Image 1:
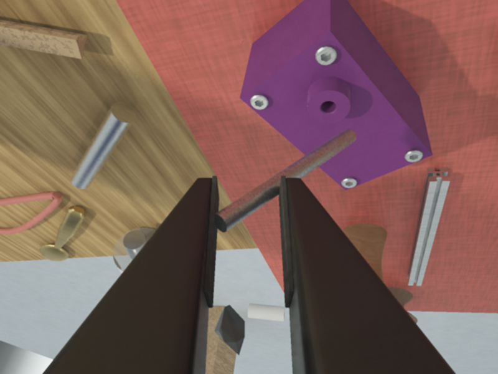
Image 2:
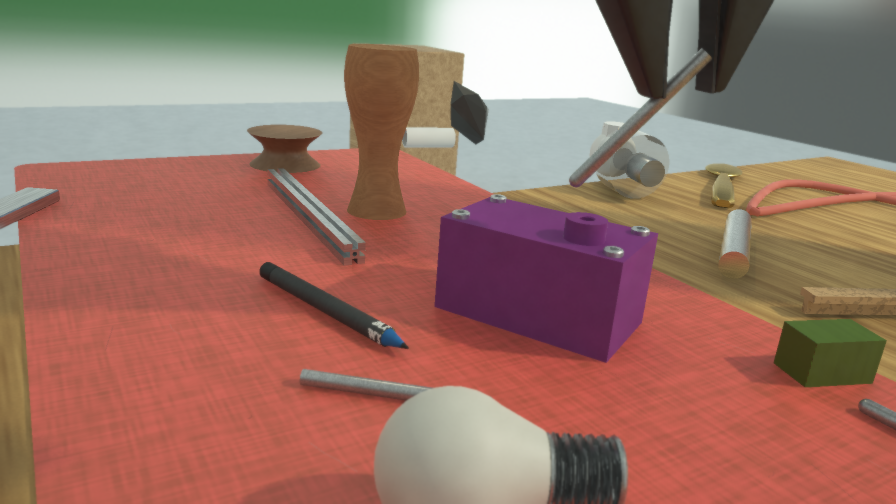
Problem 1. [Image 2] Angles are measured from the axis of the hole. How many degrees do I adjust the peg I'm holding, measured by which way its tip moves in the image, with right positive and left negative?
38°
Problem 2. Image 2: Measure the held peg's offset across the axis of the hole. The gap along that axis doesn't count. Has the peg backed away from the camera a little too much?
No
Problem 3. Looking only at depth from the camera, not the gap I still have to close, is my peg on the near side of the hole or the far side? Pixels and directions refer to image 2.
It's on the near side.
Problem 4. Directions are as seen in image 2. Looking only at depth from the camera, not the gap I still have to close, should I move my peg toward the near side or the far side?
Toward the far side.
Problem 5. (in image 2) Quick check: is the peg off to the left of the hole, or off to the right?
It's off to the left.
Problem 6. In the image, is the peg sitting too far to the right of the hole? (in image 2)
No
